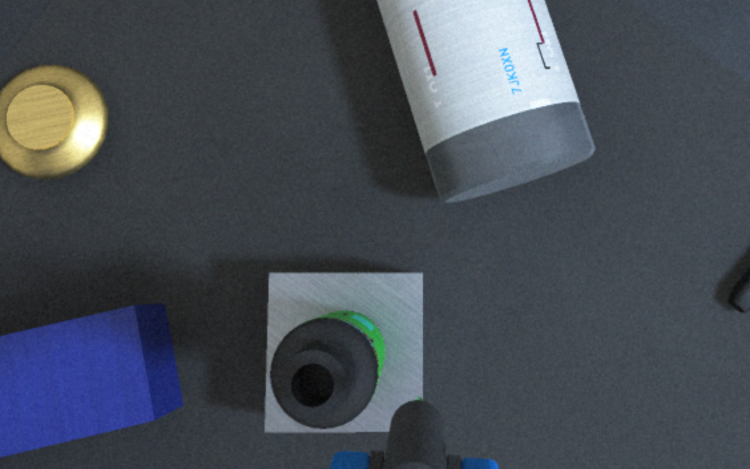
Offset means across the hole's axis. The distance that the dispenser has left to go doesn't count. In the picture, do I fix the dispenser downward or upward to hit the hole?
Fix it upward in the picture.

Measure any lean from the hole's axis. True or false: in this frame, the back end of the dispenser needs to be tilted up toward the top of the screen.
True

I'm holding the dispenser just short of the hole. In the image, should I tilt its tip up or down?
Down

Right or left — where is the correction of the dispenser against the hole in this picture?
Left

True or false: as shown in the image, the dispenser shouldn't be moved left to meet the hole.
False
